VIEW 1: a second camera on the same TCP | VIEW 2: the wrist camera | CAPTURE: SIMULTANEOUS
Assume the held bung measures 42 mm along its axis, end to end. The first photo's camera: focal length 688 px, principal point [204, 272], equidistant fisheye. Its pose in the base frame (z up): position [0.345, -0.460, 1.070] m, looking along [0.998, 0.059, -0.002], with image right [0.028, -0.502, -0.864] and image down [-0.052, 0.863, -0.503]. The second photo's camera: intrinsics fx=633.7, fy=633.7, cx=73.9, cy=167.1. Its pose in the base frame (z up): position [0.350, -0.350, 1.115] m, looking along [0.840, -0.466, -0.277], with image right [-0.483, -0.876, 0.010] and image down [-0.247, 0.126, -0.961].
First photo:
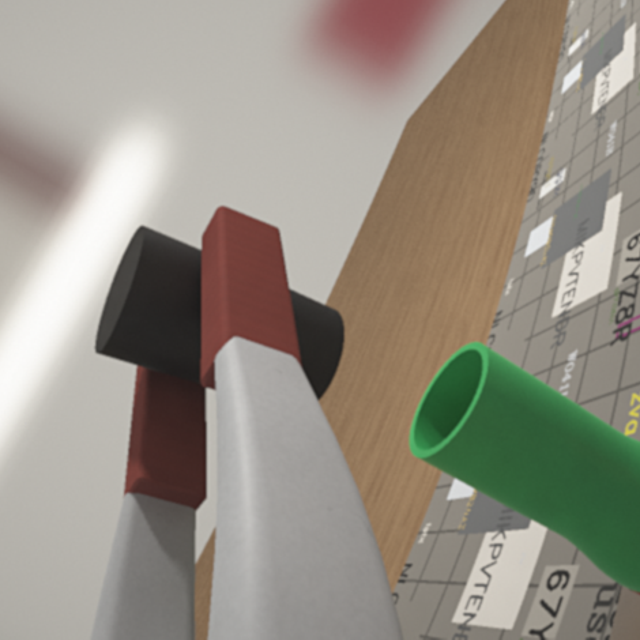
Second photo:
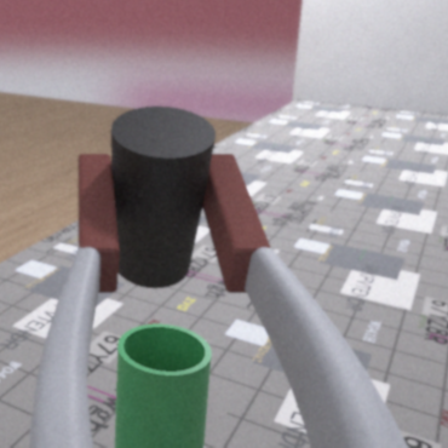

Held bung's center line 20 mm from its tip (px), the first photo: [227, 327]
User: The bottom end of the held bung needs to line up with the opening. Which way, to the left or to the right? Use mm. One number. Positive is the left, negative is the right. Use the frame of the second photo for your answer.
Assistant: -4.9
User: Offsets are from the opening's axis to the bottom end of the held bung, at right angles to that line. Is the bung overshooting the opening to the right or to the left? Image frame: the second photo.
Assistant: left
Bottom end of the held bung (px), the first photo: [315, 358]
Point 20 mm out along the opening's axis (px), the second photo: [167, 286]
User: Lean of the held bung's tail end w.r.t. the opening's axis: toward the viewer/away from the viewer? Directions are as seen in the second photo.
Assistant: Toward
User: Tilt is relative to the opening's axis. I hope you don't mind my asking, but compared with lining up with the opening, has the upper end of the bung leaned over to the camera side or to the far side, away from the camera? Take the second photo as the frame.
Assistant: Camera side
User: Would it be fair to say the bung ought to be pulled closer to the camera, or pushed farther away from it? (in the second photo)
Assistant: pushed
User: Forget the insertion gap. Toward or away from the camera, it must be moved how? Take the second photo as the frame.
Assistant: Away from the camera
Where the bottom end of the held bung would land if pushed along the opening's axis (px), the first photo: [431, 425]
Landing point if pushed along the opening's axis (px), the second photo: [147, 353]
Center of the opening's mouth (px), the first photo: [447, 399]
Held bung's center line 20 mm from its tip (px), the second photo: [156, 204]
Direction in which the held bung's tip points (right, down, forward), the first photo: [0.91, 0.34, 0.25]
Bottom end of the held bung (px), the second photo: [151, 261]
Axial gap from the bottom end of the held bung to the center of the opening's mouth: 29.4 mm
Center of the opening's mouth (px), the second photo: [164, 347]
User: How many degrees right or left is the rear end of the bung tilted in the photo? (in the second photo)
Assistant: 2° right.
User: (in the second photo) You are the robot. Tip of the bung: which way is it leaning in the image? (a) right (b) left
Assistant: b
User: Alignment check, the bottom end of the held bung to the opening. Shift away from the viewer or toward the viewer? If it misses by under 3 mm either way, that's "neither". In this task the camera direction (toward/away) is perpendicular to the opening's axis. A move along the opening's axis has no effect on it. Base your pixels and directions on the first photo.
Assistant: neither
